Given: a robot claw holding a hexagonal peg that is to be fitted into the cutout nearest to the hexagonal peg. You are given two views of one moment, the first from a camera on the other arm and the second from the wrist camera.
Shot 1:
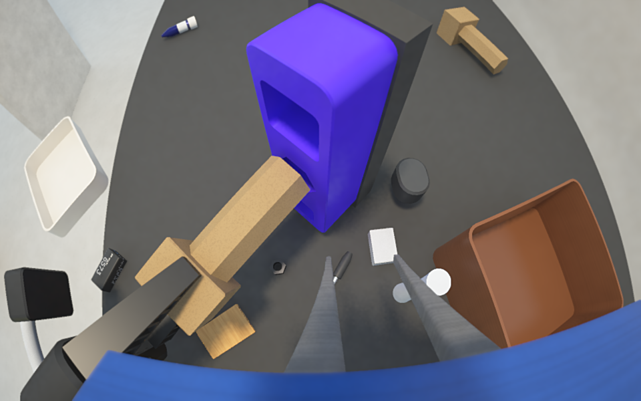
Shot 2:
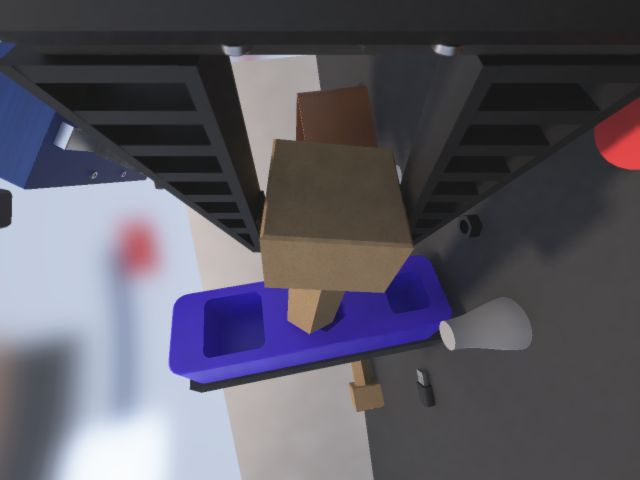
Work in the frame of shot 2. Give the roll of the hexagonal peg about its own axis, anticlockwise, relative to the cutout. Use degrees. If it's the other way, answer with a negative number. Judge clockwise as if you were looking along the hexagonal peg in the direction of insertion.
-11
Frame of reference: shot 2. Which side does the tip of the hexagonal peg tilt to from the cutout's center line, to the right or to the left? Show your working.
Tip at [310, 308]
50 mm back along its center line: [318, 272]
If it were straight, that would be at [307, 275]
The difference has a component of 10.6 px to the right
At about 1.94 px/mm, that's 10.6 / 1.94 = 5.5 mm
Its back end leans asin(5.5 / 50) = 6° that way, so its tip points to the left
So: Left
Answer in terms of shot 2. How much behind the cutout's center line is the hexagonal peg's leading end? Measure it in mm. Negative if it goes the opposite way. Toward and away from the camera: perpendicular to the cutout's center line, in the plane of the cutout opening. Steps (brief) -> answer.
Shot 2: tip at [310, 308], cutout at [322, 306]
Shot 1: tip at [290, 172], cutout at [297, 175]
Let g be the gap along the axis, d the offset away from shot 2's camera, and s the offset to the right in shot 2
s ≈ -8.0 mm
In shot 2 it looks -1.5 mm out along the axis: 0.33 g + 0.94 d + 0.06 s = -1.5
In shot 1 it looks 1.8 mm out along the axis: 0.96 g - 0.06 d + 0.27 s = 1.8
Solving: g = 4.0 mm, d = -2.5 mm
So: -2.5
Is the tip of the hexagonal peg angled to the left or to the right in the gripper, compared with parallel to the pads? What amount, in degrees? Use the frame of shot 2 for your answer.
6 degrees left
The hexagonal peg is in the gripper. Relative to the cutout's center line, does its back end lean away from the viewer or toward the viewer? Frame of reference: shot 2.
Away
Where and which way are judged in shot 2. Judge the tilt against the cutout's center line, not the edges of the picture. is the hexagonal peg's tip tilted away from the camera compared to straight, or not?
no
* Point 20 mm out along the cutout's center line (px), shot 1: [275, 196]
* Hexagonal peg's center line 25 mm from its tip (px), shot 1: [263, 201]
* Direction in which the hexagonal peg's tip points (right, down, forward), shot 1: [0.66, -0.73, 0.17]
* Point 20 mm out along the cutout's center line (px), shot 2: [322, 295]
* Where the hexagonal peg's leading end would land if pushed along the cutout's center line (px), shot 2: [310, 310]
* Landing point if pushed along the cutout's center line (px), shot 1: [295, 168]
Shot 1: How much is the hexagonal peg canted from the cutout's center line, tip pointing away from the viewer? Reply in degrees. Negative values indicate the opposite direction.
-6
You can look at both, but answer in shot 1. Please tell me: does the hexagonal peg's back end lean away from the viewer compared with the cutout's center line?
Yes
